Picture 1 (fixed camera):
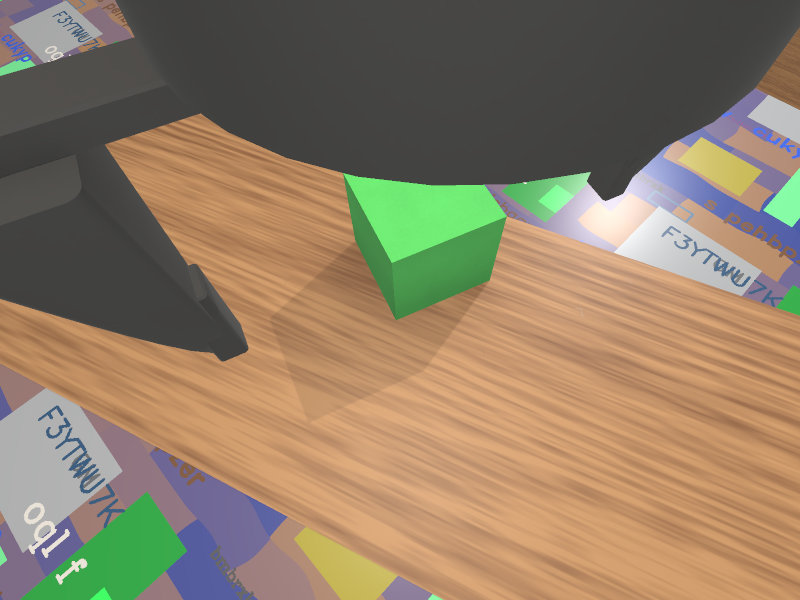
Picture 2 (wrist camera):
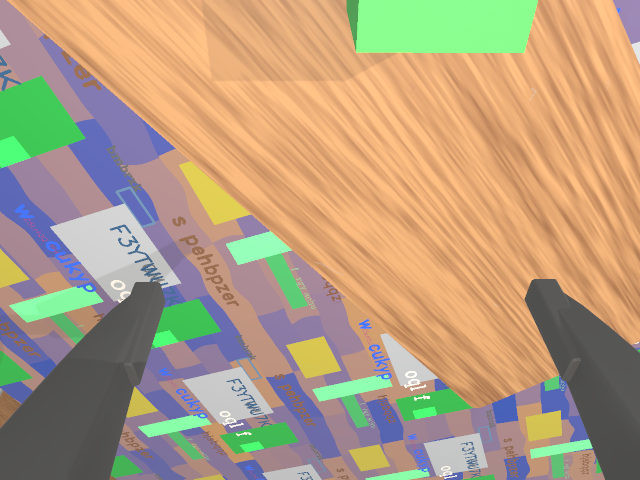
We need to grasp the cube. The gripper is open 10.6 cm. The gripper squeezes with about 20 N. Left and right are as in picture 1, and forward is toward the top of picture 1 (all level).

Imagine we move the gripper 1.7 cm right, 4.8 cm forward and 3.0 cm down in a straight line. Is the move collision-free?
Yes.
